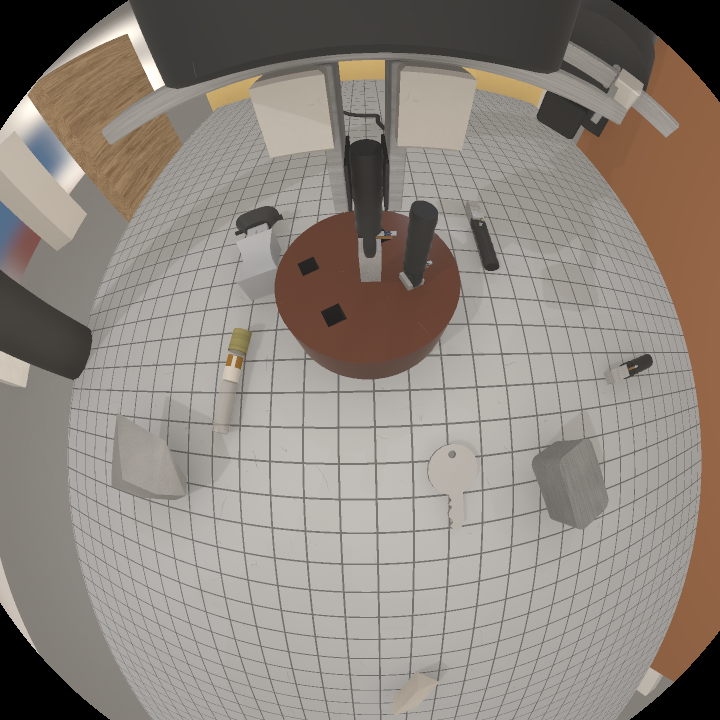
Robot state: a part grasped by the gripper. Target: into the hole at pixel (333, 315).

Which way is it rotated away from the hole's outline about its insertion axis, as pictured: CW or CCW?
CW

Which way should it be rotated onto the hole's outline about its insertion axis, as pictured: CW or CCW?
CCW

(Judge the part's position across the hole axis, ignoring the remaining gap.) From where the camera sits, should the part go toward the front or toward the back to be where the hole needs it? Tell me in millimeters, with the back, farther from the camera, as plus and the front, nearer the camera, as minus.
-12.6 mm

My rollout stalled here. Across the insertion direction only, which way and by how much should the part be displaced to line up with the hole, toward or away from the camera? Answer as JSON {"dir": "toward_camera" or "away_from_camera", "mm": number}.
{"dir": "toward_camera", "mm": 12.6}

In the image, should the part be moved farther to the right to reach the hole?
No

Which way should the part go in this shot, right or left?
It should go left.
